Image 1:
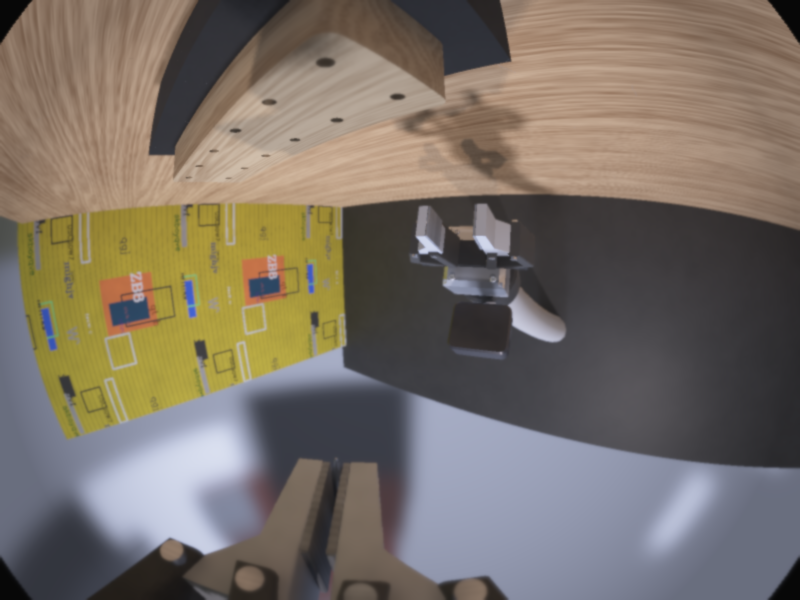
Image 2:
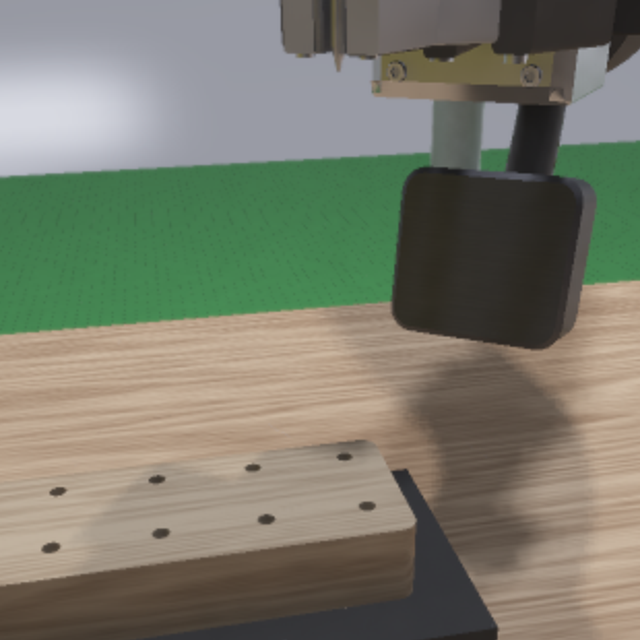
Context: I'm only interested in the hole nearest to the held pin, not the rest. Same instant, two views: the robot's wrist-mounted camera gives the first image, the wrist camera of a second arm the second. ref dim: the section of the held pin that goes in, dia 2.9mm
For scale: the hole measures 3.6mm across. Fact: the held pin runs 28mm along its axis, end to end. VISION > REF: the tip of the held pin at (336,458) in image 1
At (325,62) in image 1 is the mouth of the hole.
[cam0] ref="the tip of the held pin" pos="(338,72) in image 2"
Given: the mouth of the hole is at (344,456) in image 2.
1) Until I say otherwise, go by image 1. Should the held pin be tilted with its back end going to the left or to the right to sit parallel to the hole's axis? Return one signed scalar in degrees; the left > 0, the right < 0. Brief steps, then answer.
Tip at (336,458)
10 mm back along its center line: (339,490)
If it were straight, that would be at (341,488)
The difference has a component of 1.8 px to the left
At about 4.27 px/mm, that's 1.8 / 4.27 = 0.4 mm
Its back end leans asin(0.4 / 10) = 2° that way, so its tip points to the right
So: -2
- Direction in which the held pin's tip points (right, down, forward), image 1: [0.02, -0.99, -0.15]
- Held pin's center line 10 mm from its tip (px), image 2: (338,6)
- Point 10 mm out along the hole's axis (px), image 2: (344,417)
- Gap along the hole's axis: 77.9 mm
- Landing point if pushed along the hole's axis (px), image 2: (342,456)
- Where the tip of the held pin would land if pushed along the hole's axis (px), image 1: (322,63)

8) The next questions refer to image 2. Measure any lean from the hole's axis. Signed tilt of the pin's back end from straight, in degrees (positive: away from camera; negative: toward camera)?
+4°

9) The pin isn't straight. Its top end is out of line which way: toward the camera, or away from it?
away
